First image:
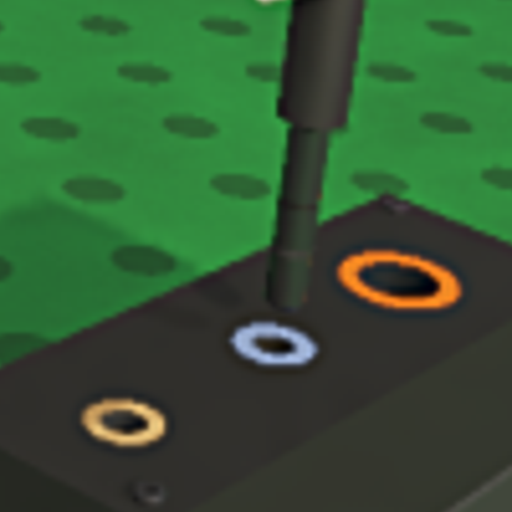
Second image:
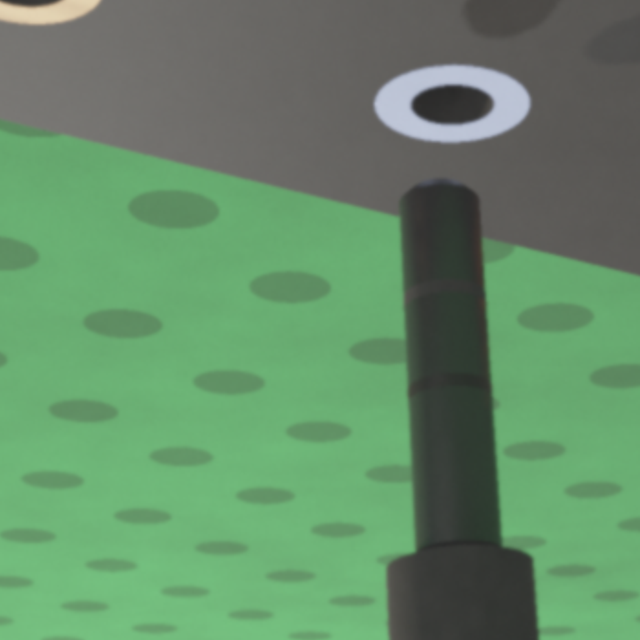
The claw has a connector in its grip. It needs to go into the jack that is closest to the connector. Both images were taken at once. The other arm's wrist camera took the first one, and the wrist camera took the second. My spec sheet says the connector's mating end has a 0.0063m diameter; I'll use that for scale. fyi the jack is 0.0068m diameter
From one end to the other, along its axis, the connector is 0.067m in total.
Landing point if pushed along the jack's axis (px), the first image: (276, 349)
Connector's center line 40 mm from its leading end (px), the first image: (321, 51)
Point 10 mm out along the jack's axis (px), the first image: (283, 285)
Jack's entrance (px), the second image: (452, 104)
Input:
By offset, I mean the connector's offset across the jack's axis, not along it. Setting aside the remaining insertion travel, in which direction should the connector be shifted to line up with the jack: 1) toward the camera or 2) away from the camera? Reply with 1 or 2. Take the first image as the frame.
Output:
2
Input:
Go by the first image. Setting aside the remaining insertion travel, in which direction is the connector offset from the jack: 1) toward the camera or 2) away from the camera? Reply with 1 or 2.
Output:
1
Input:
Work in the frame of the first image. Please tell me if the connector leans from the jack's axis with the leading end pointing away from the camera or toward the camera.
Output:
Toward
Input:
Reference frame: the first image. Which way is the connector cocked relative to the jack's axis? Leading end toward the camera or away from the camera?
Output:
Toward
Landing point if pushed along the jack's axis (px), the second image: (437, 108)
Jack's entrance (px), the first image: (273, 344)
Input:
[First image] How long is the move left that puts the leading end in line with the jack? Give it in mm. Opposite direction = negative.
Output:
+0.5
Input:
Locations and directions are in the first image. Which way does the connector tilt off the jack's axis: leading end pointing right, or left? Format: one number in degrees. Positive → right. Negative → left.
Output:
+1
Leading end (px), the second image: (438, 191)
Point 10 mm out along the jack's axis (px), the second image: (454, 217)
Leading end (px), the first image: (283, 304)
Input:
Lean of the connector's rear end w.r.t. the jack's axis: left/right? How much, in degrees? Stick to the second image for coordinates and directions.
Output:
Right, 2°
